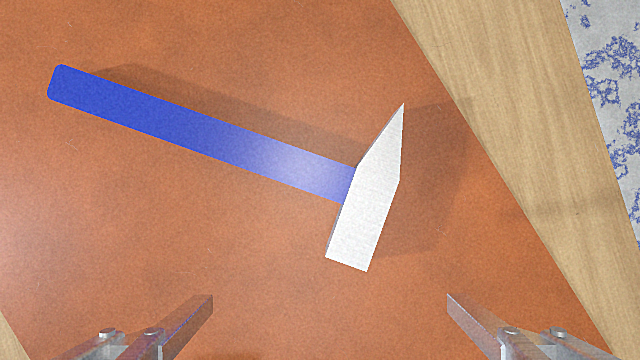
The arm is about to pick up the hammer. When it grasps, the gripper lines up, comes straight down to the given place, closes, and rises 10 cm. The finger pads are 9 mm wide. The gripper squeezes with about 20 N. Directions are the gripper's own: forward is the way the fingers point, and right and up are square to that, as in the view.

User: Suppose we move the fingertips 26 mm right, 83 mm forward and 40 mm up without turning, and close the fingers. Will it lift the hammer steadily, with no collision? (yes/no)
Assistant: yes

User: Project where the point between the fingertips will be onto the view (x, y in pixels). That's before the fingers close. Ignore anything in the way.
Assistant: (364, 203)
